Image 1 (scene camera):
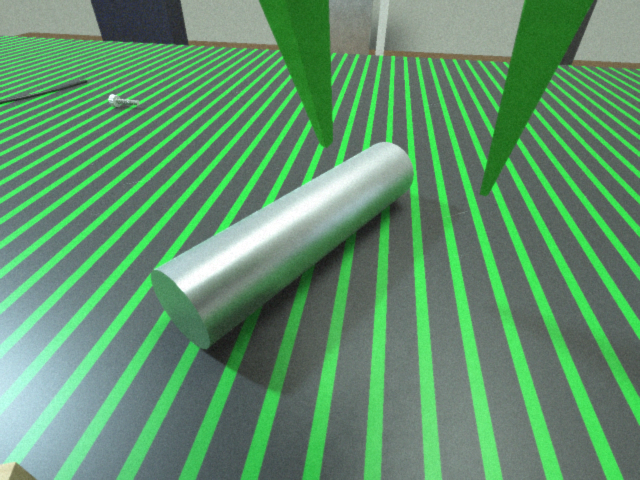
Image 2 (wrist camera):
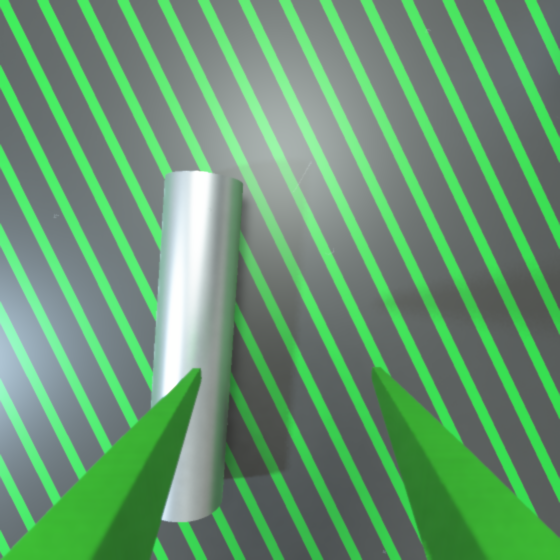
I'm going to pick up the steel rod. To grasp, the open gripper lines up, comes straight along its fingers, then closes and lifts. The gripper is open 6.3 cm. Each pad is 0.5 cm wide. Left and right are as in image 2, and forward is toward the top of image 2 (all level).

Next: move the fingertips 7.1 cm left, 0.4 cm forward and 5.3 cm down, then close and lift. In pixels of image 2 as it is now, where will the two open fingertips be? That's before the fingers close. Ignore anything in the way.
[83, 336] and [207, 335]

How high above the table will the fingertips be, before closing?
1.3 cm

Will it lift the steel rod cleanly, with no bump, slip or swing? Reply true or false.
false
